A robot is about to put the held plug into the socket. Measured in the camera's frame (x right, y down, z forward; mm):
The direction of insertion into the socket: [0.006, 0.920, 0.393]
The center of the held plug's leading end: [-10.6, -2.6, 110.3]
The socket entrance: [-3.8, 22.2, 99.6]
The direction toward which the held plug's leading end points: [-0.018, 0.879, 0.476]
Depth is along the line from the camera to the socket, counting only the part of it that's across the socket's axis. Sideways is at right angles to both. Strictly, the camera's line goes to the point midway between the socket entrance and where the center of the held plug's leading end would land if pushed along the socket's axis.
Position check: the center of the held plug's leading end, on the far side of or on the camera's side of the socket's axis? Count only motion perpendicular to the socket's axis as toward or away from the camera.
far side
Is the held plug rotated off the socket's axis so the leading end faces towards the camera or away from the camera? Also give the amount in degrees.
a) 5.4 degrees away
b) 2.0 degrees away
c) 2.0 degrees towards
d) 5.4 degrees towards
a
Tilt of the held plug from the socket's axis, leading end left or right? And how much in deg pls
1.0 degrees left
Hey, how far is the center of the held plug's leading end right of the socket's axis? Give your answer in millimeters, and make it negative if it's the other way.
-5
